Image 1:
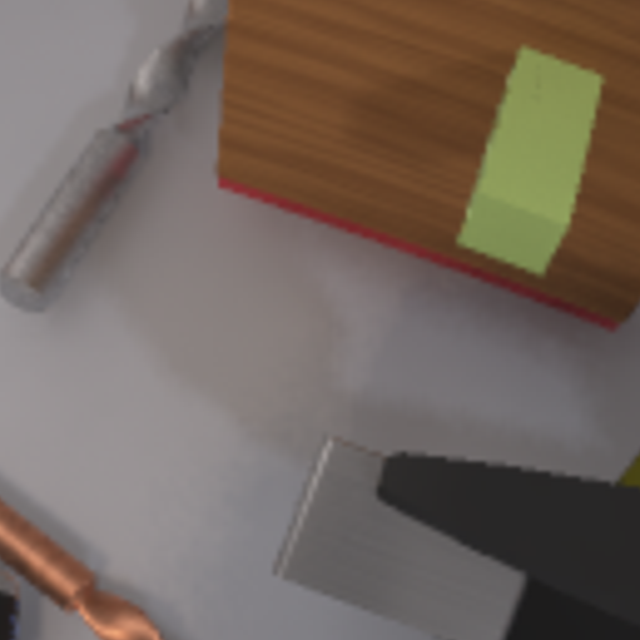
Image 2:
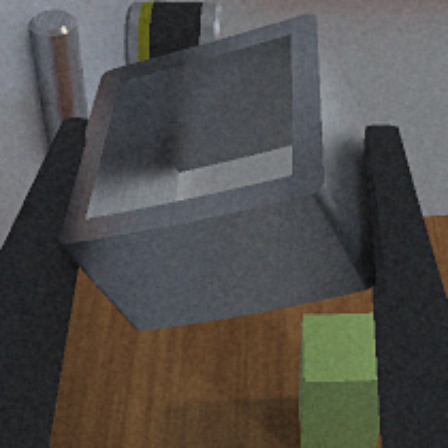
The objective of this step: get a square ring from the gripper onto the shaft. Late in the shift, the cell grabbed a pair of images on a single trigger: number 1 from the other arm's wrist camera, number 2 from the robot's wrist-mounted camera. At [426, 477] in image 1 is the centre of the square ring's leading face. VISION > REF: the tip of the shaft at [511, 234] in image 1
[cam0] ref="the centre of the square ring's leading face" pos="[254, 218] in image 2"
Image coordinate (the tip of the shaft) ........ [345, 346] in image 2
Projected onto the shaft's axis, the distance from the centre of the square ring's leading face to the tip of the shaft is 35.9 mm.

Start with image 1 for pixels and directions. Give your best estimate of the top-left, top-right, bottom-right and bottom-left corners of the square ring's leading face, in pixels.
[323, 433], [553, 520], [509, 513], [319, 441]
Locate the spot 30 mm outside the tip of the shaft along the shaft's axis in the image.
[461, 403]
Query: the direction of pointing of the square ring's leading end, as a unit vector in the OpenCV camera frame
[0.35, -0.94, -0.02]
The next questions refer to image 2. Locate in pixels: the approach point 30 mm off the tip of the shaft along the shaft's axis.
[358, 243]
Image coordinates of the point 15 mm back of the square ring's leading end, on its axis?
[210, 150]
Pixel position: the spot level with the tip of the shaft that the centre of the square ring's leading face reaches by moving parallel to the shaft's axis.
[257, 347]
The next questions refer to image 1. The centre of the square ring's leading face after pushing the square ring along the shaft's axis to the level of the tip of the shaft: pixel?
[486, 283]
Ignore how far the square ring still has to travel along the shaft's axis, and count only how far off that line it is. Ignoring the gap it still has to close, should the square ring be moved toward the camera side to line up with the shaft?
Yes
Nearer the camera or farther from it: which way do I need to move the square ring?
Nearer the camera.
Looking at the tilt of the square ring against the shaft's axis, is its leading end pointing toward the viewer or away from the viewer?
Toward
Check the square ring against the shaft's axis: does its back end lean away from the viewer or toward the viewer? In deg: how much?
Away, 21 degrees
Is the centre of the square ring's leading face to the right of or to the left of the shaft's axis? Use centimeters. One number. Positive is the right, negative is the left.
-0.2
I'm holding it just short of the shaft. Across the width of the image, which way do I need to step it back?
To the right.
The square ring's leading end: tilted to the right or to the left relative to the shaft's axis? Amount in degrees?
Right, 2 degrees
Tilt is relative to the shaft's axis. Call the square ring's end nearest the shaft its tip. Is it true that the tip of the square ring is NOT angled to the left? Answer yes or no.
yes
